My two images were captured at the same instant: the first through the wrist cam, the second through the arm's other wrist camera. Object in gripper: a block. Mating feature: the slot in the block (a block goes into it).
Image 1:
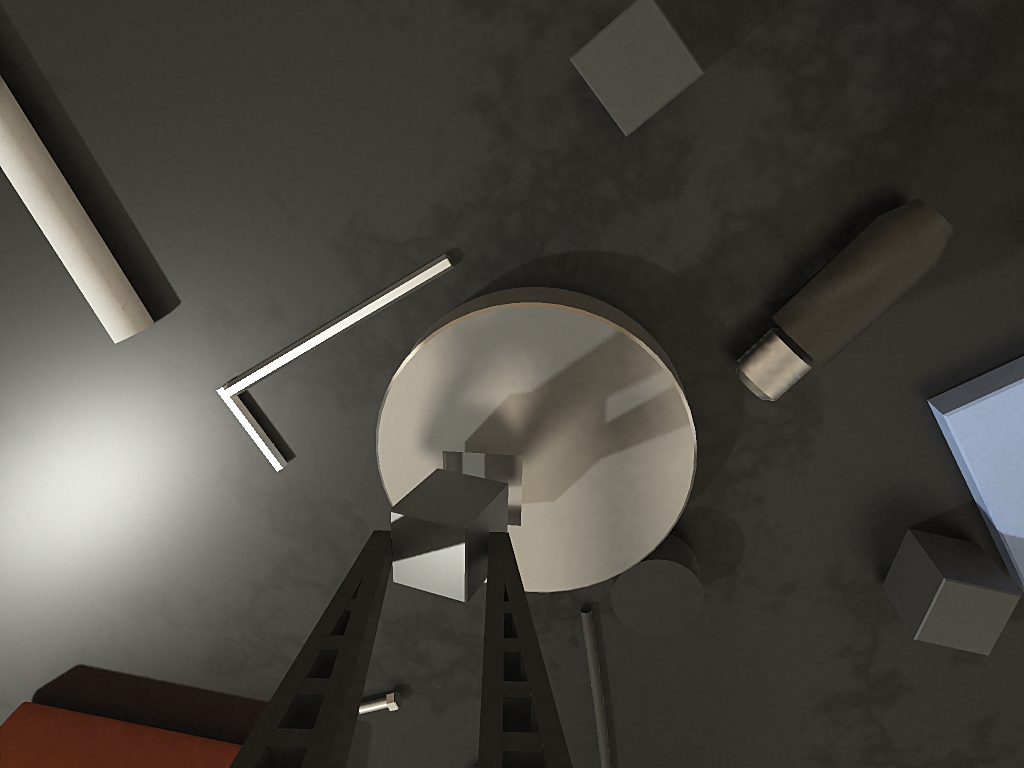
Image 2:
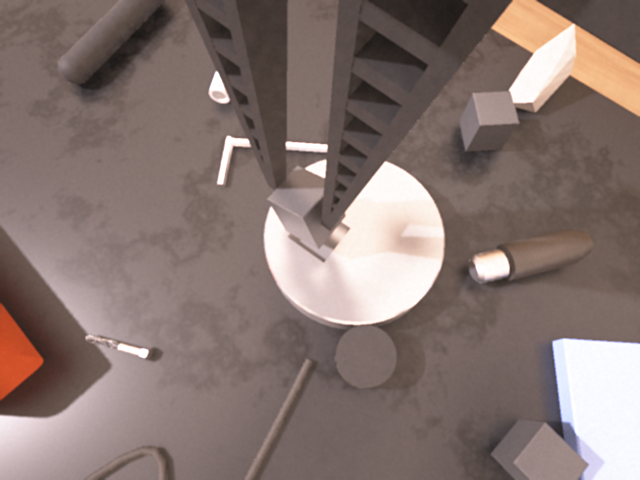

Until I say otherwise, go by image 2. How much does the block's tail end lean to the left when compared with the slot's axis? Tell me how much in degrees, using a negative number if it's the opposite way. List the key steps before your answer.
Leading end at [315, 223]
20 mm back along its center line: [301, 192]
If it were straight, that would be at [313, 201]
The difference has a component of 12.2 px to the left
At about 2.88 px/mm, that's 12.2 / 2.88 = 4.2 mm
Its tail end leans asin(4.2 / 20) = 12° that way, so its leading end points to the right
Final answer: 12
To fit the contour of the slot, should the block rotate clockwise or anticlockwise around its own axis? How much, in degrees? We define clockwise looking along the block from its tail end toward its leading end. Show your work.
Across its leading end, its midline runs from [302, 240] to [329, 207]
Matched to the slot, that would run from [302, 240] to [329, 207]
So it's rolled about 0°
Final answer: 0 degrees
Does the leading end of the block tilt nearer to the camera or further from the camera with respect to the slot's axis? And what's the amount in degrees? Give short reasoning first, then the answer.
Leading end at [315, 223]
20 mm back along its center line: [301, 192]
If it were straight, that would be at [313, 201]
The difference has a component of 10.8 px further from the camera
At about 2.58 px/mm, that's 10.8 / 2.58 = 4.2 mm
Its tail end leans asin(4.2 / 20) = 12° that way, so its leading end points nearer to the camera
Final answer: nearer, 12 degrees
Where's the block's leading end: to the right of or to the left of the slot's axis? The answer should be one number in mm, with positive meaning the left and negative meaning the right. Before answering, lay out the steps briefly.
Leading end at [315, 223], slot at [319, 232]
Gap along the axis ≈ 8.6 mm
Pushed straight in, it lands at [316, 232]
Its miss has a component of 2.8 px to the left
Scale that way ≈ 2.44 px/mm
Offset = 2.8 / 2.44 = 1.1 mm
Final answer: 1.1
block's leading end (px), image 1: [472, 509]
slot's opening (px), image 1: [482, 489]
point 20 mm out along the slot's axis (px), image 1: [470, 534]
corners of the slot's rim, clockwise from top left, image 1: [442, 450], [522, 455], [520, 525], [443, 520]
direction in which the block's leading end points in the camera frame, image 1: [0.39, -0.32, 0.86]
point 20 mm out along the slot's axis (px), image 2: [317, 212]
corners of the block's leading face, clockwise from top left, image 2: [312, 199], [346, 216], [319, 250], [285, 231]
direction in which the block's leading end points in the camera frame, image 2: [0.23, 0.51, 0.83]
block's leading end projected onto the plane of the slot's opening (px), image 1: [478, 490]
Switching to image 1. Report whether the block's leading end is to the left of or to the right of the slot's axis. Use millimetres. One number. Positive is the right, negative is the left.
-0.8
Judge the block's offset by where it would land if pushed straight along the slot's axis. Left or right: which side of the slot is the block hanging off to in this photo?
left
